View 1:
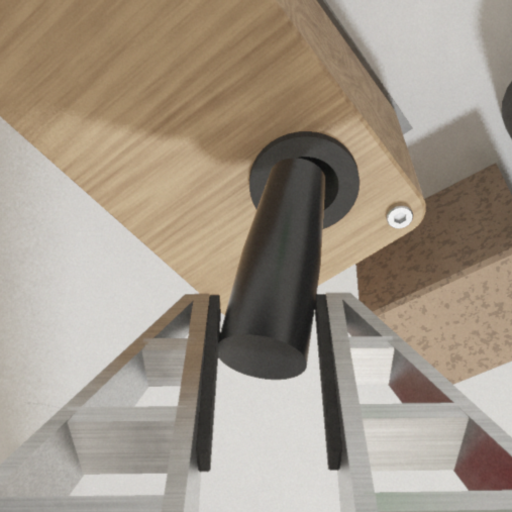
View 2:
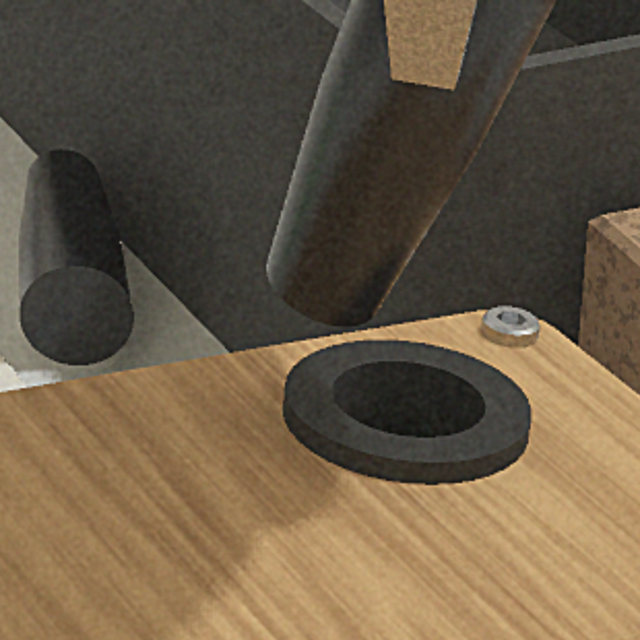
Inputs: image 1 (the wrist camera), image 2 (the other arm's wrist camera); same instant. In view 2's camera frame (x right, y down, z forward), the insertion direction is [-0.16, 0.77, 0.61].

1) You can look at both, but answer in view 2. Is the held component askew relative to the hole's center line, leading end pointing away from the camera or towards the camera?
away
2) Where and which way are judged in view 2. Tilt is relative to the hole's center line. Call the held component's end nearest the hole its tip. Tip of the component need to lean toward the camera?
Yes
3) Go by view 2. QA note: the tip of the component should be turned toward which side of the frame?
Right
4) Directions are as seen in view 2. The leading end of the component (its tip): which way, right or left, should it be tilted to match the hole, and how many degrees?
Right, 16°
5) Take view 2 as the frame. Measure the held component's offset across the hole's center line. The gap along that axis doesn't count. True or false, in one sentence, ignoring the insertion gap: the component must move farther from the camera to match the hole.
True, it must move farther from the camera.
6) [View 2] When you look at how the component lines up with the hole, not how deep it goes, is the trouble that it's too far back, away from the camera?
No
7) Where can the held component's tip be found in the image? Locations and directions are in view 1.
[297, 178]
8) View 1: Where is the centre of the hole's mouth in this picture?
[304, 187]
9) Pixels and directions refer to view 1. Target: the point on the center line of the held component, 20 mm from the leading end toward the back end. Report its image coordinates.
[278, 274]
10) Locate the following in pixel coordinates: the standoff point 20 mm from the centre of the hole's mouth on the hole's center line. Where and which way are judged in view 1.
[310, 251]
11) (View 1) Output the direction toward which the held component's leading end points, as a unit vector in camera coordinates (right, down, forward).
[0.16, -0.84, 0.52]
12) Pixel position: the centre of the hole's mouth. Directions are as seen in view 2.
[409, 398]
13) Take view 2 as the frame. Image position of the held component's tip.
[322, 284]
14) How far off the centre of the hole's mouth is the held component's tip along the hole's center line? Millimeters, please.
10 mm
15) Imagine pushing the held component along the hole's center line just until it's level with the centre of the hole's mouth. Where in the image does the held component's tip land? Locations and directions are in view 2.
[313, 393]
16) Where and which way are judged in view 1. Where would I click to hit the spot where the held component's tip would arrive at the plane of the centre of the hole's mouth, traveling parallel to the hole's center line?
[295, 149]
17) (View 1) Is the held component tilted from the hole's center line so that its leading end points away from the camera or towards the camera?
towards
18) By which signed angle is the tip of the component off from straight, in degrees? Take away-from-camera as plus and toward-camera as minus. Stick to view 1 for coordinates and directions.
-16°
